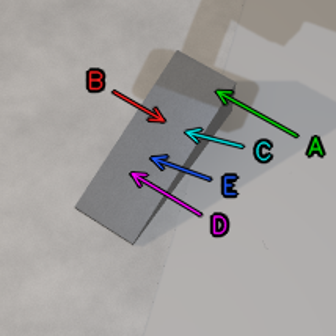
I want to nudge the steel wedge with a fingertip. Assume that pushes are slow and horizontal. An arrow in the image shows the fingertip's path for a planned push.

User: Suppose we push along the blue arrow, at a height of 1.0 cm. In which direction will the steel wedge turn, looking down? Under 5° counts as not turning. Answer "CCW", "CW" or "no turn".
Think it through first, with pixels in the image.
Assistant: The push goes from [209, 179] to [152, 158].
In the image, it goes mostly left.
The center of mass is at [169, 131].
The push's line passes below the center of mass.
Pushing left, below the center of mass, turns it clockwise.
Answer: CW
